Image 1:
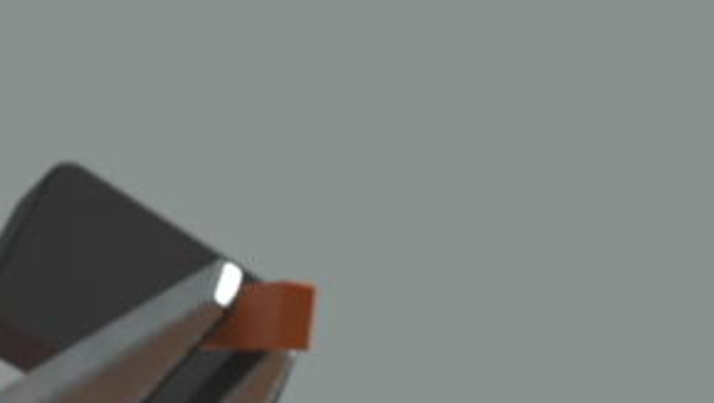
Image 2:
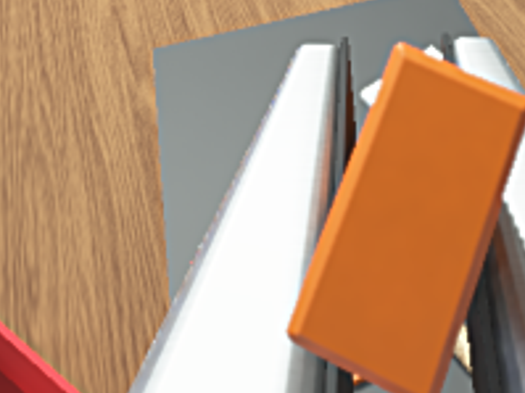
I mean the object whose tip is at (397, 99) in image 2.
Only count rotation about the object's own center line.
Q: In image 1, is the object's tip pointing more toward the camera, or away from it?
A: Toward
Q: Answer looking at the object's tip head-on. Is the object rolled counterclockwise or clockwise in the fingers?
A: Counterclockwise
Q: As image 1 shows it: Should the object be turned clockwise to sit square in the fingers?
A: Yes
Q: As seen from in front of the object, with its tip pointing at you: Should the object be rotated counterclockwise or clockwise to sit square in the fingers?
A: Clockwise
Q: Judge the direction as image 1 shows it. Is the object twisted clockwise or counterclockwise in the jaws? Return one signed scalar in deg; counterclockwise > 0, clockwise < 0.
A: +25.0
